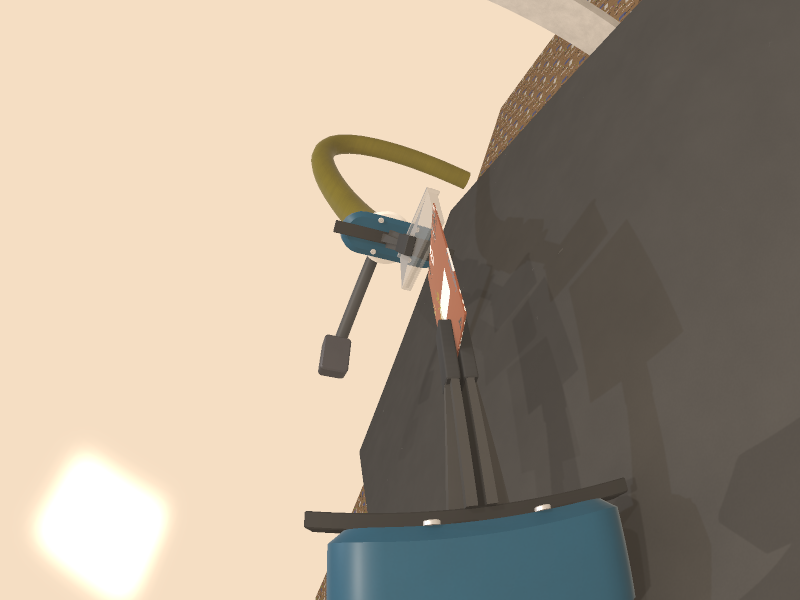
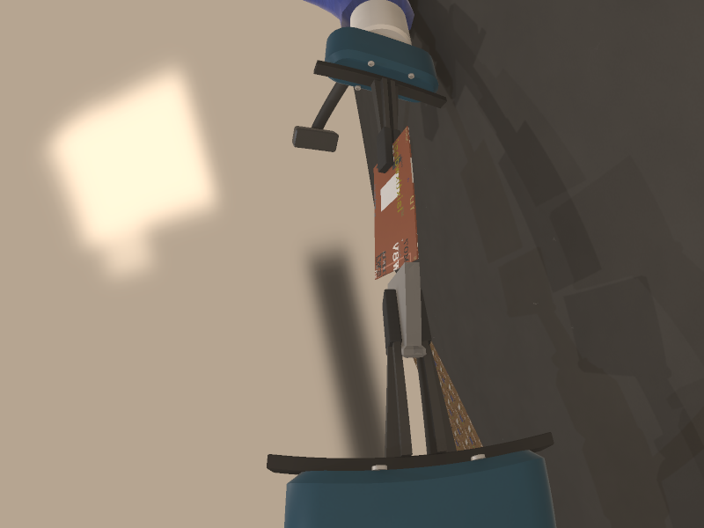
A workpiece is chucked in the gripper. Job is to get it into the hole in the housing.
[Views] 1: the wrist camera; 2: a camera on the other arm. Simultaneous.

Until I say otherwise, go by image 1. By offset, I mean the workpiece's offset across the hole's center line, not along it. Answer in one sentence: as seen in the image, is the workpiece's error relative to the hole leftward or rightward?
Its error is rightward.

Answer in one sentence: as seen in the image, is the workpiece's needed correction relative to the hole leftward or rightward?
Its needed correction is leftward.

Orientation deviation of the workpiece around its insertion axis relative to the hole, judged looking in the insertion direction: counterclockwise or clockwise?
counterclockwise

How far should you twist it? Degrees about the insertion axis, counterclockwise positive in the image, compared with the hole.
-19

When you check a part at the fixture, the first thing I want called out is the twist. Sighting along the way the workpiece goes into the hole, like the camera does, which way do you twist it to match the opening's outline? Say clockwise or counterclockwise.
clockwise

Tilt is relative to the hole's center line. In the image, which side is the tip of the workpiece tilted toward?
Left

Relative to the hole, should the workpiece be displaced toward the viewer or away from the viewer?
Away from the viewer

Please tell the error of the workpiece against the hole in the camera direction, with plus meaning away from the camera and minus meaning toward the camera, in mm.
-15.4 mm

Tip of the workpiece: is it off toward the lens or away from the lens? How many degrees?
Away from the lens, 2°

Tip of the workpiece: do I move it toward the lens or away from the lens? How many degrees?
Toward the lens, 2°
